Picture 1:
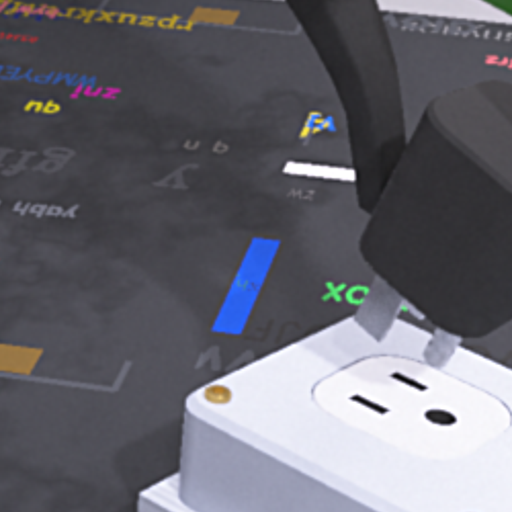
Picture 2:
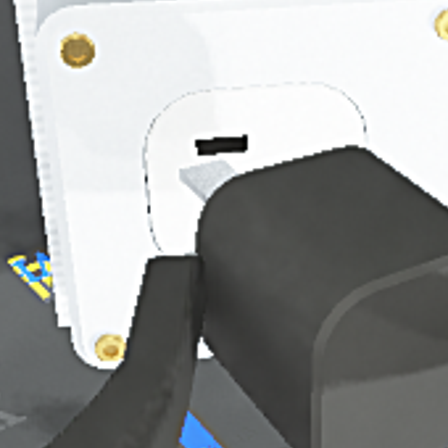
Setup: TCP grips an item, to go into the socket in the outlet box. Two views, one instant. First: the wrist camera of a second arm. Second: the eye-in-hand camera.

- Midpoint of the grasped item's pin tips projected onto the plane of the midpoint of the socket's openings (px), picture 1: [400, 388]
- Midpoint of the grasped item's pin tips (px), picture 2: [236, 199]
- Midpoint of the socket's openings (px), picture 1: [413, 404]
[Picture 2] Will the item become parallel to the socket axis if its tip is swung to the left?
No
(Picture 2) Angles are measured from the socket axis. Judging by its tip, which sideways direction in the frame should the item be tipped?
Right
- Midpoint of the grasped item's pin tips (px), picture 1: [409, 338]
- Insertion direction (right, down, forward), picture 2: [-0.25, -0.45, 0.86]
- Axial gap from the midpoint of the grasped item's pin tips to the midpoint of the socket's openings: 10 mm
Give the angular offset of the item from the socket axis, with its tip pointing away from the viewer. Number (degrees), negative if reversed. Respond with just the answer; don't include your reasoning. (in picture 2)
-7
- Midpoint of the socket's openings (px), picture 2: [259, 181]
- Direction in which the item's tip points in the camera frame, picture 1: [-0.42, 0.62, 0.66]
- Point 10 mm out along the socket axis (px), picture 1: [422, 354]
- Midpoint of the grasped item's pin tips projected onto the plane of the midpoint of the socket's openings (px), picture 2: [226, 168]
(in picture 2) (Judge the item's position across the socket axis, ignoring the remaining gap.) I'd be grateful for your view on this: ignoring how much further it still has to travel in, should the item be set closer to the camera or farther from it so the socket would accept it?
farther
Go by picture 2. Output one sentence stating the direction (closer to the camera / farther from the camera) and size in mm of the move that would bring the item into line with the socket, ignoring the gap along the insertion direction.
Move it 4 mm farther from the camera.
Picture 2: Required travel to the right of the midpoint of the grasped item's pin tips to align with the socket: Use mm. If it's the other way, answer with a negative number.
4
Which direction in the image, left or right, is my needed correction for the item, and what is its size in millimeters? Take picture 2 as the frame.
Right, 4 mm
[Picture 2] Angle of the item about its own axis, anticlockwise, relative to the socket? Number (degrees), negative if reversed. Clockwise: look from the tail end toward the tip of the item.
0
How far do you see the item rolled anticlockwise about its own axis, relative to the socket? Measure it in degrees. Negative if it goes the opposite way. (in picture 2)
0
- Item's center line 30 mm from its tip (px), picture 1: [484, 207]
